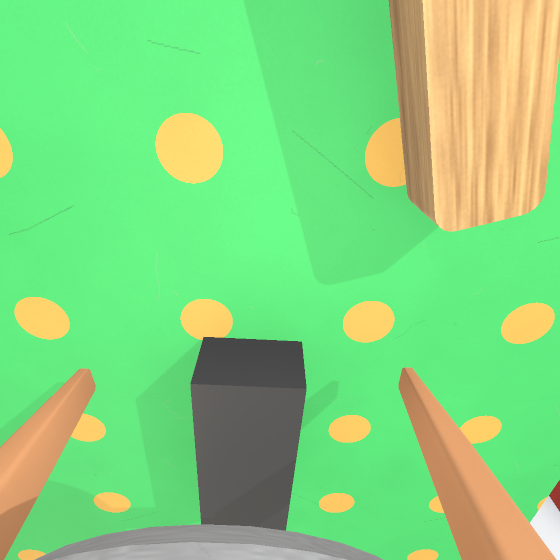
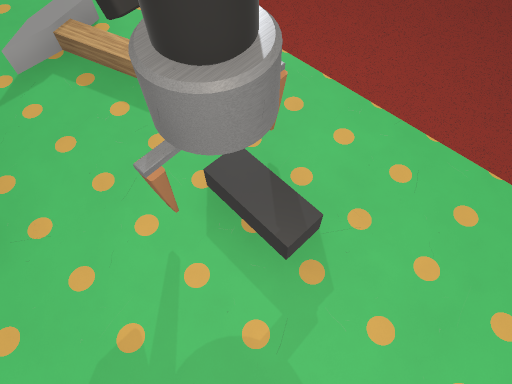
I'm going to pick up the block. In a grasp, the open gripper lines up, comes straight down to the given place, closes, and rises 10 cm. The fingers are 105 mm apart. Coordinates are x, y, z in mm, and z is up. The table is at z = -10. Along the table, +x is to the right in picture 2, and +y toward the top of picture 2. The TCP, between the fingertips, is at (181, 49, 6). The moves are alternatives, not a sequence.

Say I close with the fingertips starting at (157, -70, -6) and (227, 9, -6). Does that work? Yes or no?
No

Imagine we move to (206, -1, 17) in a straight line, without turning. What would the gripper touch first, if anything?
Nothing

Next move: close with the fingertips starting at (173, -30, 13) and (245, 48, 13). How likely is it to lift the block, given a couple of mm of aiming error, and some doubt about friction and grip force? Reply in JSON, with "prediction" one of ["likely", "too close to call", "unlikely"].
{"prediction": "too close to call"}

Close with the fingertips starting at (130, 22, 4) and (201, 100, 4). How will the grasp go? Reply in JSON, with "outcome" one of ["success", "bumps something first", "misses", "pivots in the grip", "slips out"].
{"outcome": "misses"}

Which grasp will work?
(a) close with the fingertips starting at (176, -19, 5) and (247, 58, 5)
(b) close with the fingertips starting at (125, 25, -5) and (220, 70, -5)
(a)

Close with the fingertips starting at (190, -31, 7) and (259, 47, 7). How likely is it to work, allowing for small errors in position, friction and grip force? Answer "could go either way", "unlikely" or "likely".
likely

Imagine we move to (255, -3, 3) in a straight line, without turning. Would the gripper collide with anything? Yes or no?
No

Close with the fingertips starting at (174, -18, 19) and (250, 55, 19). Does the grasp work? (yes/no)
no

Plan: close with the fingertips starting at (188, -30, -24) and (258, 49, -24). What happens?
A finger hits the table on the way in.
